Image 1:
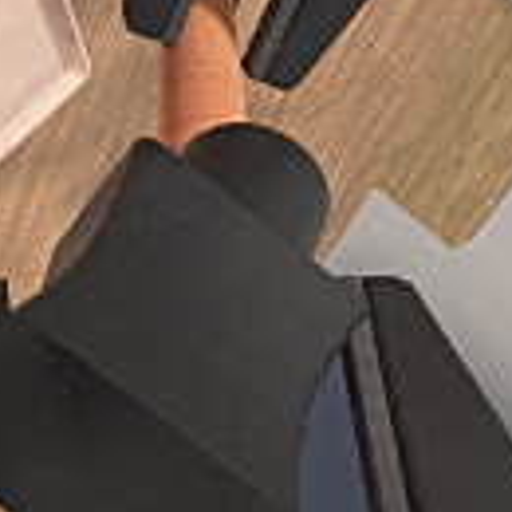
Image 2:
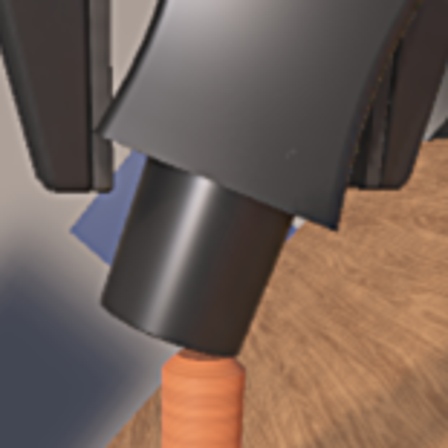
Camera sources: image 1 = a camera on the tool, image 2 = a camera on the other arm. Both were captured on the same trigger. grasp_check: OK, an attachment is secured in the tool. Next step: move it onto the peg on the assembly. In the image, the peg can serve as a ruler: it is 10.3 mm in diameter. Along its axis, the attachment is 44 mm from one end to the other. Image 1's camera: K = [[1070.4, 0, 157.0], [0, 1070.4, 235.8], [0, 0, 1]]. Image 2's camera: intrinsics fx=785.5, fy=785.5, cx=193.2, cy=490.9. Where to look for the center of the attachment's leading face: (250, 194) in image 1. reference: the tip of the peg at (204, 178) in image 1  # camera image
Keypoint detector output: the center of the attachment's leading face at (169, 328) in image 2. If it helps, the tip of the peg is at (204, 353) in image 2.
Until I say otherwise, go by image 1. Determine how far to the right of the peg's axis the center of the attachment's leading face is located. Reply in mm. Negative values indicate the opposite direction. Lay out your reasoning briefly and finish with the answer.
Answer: Leading end at (250, 194), peg at (204, 178)
Gap along the axis ≈ 3.5 mm
Pushed straight on, it lands at (248, 175)
Its miss has a component of 43.8 px to the right
Scale that way ≈ 9.09 px/mm
Offset = 43.8 / 9.09 = 4.8 mm
Answer: 4.8
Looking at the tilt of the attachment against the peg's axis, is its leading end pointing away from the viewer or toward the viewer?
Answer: Away
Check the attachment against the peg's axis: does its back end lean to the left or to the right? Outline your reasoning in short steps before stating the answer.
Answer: Leading end at (250, 194)
30 mm back along its center line: (158, 367)
If it were straight, that would be at (271, 405)
The difference has a component of 109.7 px to the left
At about 11.66 px/mm, that's 109.7 / 11.66 = 9.4 mm
Its back end leans asin(9.4 / 30) = 18° that way, so its leading end points to the right
Answer: Left
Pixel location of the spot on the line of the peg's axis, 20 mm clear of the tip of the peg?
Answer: (210, 301)
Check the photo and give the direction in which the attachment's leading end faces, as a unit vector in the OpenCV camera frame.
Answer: [0.33, -0.52, 0.78]
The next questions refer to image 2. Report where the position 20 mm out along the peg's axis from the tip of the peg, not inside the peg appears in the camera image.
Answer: (209, 178)
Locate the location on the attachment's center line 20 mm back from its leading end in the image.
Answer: (233, 156)
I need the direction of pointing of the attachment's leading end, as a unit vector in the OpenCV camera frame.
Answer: [-0.36, 0.87, 0.35]
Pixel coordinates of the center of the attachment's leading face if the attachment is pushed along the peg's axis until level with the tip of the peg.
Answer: (169, 358)
